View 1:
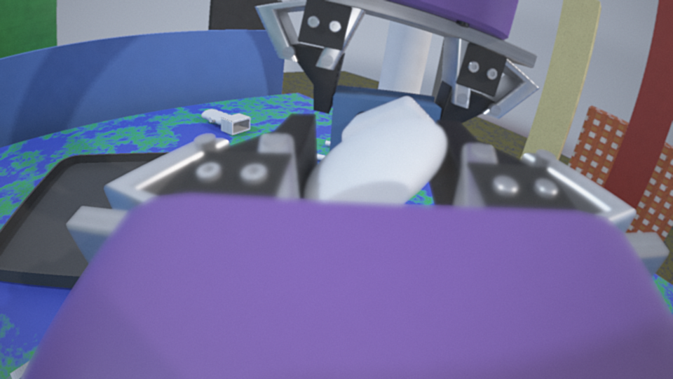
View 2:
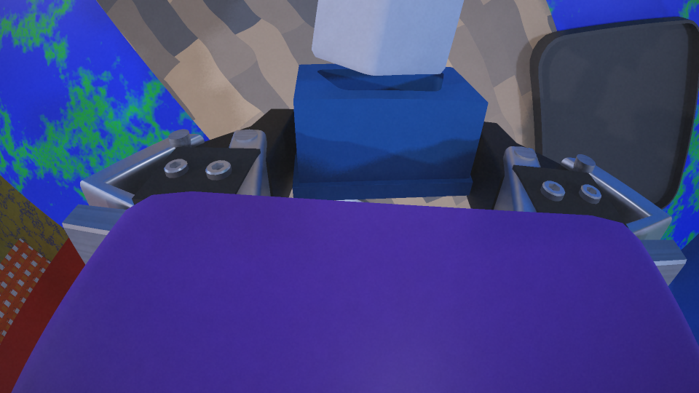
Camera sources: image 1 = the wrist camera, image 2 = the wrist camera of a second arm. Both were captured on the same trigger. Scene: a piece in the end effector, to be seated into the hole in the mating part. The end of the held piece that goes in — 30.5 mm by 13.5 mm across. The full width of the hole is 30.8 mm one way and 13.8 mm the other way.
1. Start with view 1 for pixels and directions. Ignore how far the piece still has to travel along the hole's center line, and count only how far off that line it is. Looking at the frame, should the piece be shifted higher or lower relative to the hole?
Lower
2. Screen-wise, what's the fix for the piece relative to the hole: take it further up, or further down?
Take it further down on the screen.
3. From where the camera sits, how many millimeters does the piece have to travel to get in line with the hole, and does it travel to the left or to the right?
1 mm, to the left
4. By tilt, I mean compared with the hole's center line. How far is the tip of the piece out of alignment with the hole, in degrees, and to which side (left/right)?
8 degrees, right
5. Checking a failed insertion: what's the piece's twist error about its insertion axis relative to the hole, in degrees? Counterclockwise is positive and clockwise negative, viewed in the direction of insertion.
29°
